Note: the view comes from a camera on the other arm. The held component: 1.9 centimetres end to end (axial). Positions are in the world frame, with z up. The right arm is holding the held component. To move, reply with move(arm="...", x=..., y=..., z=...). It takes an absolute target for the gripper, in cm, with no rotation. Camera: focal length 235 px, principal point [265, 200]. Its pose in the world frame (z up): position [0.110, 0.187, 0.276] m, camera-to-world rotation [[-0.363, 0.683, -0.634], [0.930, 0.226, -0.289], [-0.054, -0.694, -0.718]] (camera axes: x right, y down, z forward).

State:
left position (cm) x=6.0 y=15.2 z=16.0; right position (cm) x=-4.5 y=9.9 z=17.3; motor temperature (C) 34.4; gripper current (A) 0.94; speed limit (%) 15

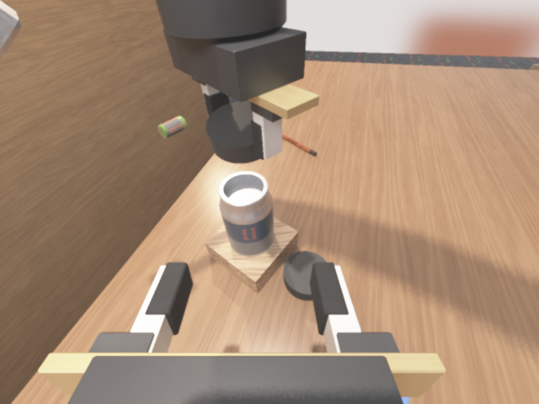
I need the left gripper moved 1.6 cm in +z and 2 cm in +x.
move(arm="left", x=8.0, y=15.2, z=17.6)
